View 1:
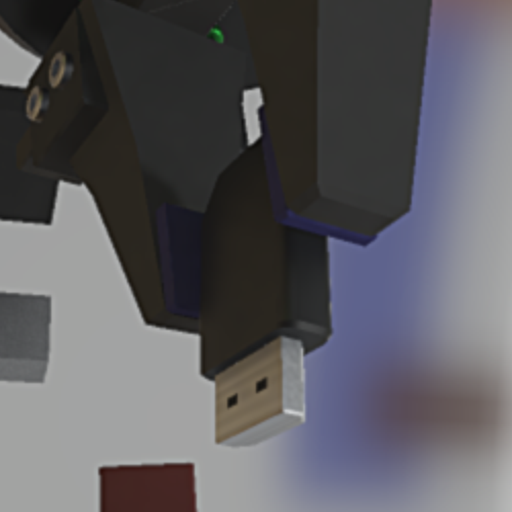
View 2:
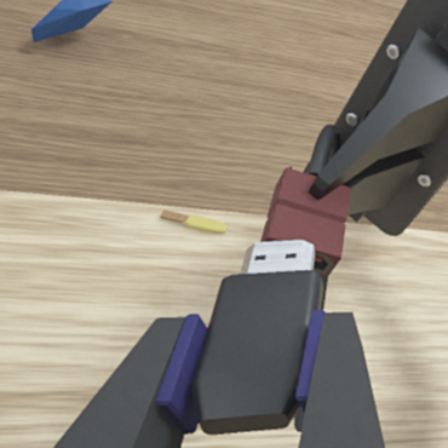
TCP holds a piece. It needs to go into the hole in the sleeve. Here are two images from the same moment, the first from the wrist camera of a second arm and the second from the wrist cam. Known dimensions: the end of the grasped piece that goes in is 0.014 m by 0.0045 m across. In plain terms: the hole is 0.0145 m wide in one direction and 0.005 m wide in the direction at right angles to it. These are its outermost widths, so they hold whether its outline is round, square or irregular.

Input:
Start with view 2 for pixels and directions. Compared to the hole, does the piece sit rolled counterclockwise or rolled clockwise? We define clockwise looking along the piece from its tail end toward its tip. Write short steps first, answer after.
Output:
Across its tip, its midline runs from (247, 249) to (313, 245)
Matched to the hole, that would run from (248, 238) to (311, 255)
So it's rolled about 28° counterclockwise
Answer: Counterclockwise

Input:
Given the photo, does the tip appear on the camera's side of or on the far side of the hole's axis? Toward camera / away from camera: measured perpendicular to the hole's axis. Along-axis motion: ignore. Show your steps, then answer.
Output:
View 2: tip at (280, 247), hole at (299, 257)
View 1: tip at (263, 431), hole at (147, 490)
Let g be the gap along the axis, d the offset away from view 2's camera, and s the offset to the right in view 2
s ≈ -4.5 mm
In view 2 it looks -1.6 mm out along the axis: 0.82 g + 0.57 d + 0.01 s = -1.6
In view 1 it looks 13.5 mm across the axis (right is positive): -0.98 d + 0.22 s = 13.5
Solving: g = 8.4 mm, d = -14.8 mm
Answer: Camera's side

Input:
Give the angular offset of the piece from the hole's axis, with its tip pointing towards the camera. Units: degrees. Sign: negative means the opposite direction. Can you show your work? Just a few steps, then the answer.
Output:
Tip at (280, 247)
30 mm back along its center line: (252, 384)
If it were straight, that would be at (247, 389)
The difference has a component of 5.3 px towards the camera
At about 2.66 px/mm, that's 5.3 / 2.66 = 2.0 mm
Its tail end leans asin(2.0 / 30) = 4° that way, so its tip points away from the camera
Answer: -4

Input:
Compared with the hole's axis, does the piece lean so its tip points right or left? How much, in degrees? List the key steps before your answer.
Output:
Tip at (280, 247)
30 mm back along its center line: (252, 384)
If it were straight, that would be at (247, 389)
The difference has a component of 4.6 px right
At about 5.94 px/mm, that's 4.6 / 5.94 = 0.8 mm
Its tail end leans asin(0.8 / 30) = 2° that way, so its tip points left
Answer: Left, 2°

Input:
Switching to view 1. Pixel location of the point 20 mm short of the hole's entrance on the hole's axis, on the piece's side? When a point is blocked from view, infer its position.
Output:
(140, 315)

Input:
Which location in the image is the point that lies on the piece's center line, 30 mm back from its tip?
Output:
(260, 204)

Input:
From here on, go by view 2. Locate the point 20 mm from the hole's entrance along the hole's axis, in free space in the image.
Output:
(283, 336)

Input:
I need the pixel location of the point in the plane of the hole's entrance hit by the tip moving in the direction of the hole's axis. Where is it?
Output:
(288, 216)

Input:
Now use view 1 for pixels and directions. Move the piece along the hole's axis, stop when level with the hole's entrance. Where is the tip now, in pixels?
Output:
(269, 503)

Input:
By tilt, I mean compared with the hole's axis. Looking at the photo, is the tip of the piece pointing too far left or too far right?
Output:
It's pointing too far left.

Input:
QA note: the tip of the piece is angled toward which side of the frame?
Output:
Left
